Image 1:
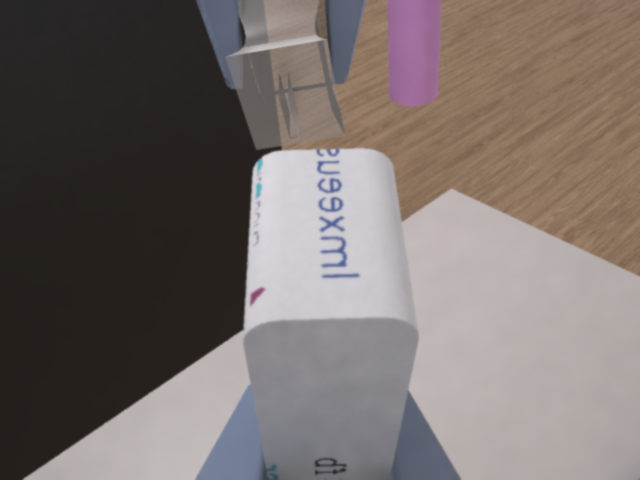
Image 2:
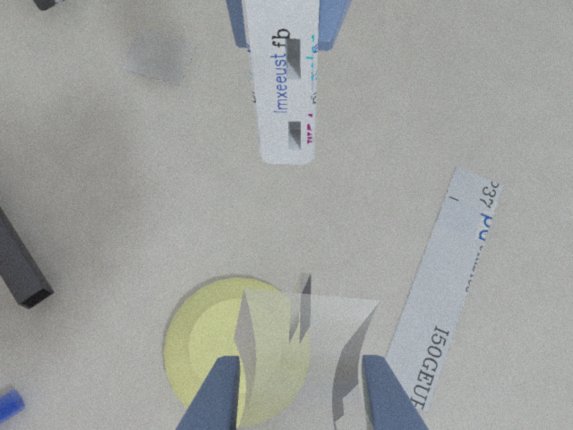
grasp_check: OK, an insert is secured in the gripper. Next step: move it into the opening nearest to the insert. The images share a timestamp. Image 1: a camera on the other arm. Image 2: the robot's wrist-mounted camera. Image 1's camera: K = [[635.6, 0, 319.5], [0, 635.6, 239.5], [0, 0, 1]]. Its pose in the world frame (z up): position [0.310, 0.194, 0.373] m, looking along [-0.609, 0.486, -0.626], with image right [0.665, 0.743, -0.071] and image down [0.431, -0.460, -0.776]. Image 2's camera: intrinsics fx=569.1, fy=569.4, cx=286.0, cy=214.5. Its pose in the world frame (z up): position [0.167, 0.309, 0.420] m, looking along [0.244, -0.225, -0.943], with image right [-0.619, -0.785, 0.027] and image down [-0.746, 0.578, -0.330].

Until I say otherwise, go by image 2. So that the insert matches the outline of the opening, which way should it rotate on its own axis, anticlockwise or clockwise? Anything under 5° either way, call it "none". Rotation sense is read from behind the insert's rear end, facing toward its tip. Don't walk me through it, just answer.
anticlockwise
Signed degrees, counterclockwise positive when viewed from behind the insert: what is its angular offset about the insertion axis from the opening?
-10
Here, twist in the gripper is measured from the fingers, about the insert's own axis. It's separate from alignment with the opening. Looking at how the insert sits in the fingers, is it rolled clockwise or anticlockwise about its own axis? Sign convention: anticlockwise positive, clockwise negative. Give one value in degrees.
-10
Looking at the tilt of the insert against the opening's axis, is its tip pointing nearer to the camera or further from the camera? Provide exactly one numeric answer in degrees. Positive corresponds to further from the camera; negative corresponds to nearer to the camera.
0
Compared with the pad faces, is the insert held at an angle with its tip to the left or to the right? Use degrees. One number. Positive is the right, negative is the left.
2
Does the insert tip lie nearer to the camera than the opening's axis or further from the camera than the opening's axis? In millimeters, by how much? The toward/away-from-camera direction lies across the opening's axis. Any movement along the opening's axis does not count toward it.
0 mm
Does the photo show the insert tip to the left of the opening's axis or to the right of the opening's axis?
right
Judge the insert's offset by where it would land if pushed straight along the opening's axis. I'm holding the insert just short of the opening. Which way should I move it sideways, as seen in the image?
Left.
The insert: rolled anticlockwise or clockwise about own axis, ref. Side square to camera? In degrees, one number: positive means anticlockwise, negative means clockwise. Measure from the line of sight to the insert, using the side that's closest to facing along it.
-9
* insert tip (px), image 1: (288, 119)
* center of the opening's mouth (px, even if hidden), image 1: (308, 338)
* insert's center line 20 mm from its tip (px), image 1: (289, 75)
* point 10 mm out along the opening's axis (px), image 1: (307, 297)
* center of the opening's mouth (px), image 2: (293, 59)
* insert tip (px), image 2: (300, 284)
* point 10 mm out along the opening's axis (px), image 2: (291, 85)
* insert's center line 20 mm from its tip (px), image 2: (297, 372)
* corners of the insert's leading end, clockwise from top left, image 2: (300, 272), (310, 273), (300, 295), (291, 294)
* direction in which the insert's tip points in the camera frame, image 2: [0.04, -0.87, 0.50]
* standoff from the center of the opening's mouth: 70 mm
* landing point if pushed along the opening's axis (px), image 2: (307, 61)
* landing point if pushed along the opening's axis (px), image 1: (287, 340)
